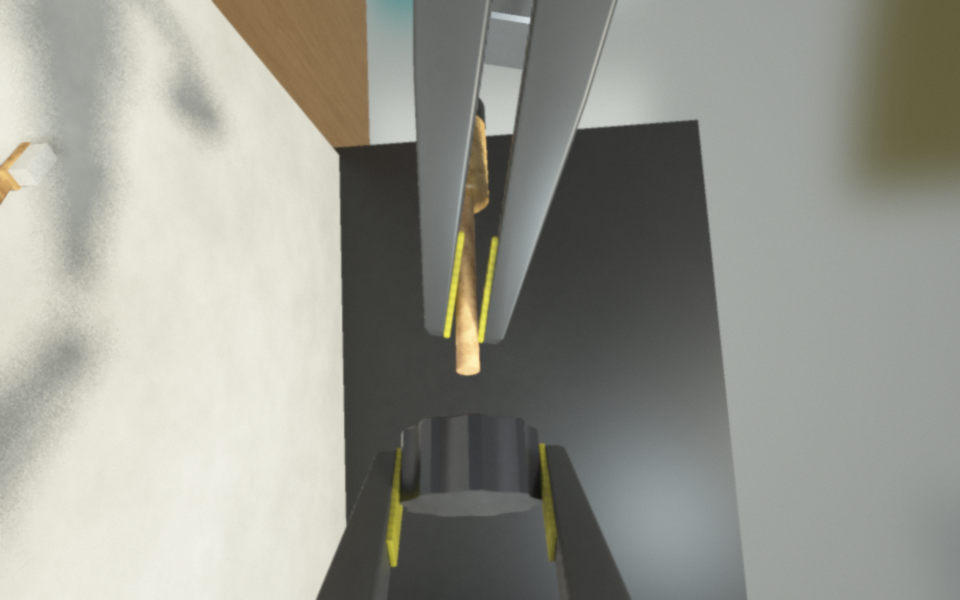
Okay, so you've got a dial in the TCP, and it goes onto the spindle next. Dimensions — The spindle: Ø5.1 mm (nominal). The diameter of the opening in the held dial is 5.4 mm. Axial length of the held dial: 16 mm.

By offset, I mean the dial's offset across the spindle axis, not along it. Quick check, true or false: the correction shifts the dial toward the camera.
True
